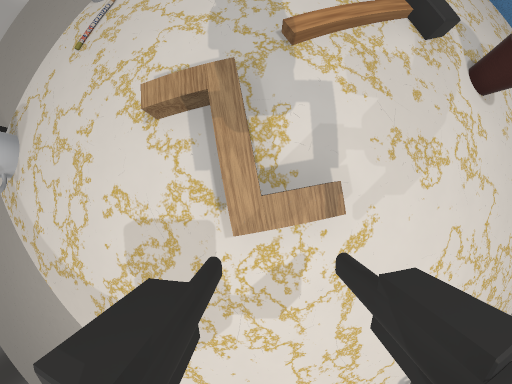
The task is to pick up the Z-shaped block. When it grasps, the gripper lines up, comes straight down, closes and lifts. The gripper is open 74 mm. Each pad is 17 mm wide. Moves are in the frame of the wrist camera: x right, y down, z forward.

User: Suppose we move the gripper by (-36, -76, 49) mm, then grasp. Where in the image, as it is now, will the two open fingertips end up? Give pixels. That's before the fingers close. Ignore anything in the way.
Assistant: (189, 161) and (275, 157)

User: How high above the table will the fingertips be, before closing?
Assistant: 14 mm

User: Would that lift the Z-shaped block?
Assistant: Yes

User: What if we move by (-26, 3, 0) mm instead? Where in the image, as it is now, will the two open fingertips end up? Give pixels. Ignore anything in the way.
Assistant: (184, 271) and (296, 272)

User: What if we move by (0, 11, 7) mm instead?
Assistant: (224, 279) and (330, 275)

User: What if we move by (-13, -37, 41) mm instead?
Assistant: (213, 207) and (304, 205)
